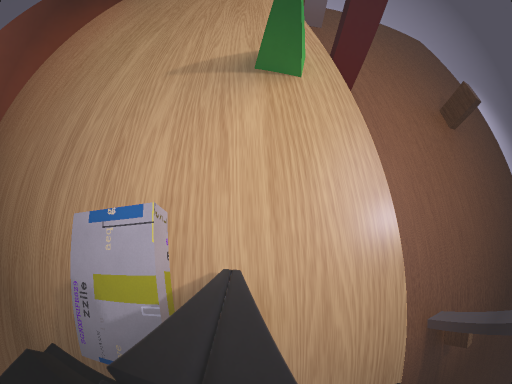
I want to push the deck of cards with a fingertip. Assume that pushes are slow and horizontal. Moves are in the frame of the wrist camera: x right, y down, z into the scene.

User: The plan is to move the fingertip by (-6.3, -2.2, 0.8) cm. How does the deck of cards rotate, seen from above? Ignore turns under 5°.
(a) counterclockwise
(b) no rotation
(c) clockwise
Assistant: a
